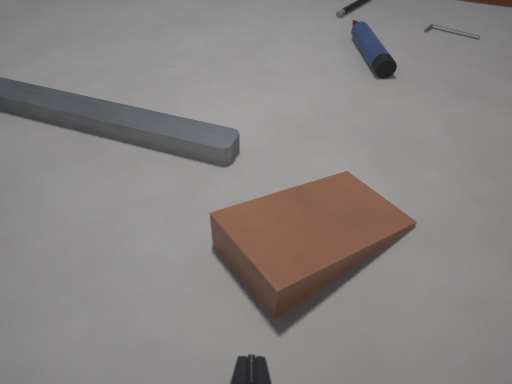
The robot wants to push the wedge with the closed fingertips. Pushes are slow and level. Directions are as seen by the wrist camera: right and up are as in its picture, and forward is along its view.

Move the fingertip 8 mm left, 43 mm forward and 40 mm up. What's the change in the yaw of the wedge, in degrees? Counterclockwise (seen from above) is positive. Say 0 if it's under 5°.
-13
